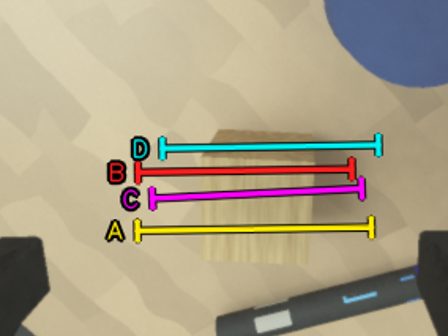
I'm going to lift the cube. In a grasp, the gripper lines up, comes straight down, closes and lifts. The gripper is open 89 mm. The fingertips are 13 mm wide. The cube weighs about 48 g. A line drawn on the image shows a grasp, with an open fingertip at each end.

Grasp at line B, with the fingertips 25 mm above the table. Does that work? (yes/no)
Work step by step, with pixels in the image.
Open fingertips: [138, 172] and [351, 169]
Way in: clear.
The fingers overlap it by 18 mm from their tips.
Width at the pads: 43 mm
Once gripped, the pads press on it head-on.
Weight: about 48 g
Center of mass: [260, 192], 11 mm horizontally from the middle of where it's gripped
The pads can hold that.
Answer: yes
